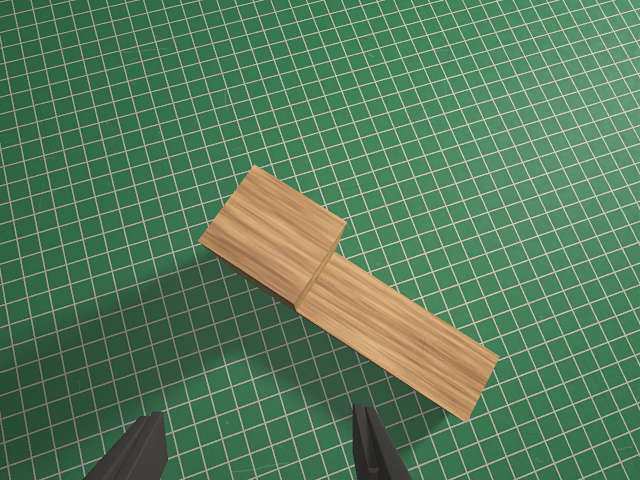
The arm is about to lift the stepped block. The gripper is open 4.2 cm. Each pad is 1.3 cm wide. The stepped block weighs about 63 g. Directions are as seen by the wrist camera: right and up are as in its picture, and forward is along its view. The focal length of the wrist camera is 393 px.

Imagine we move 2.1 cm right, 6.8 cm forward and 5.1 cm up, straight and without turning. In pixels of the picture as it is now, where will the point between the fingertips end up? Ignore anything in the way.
[338, 220]

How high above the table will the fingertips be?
2.9 cm

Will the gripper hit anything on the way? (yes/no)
yes
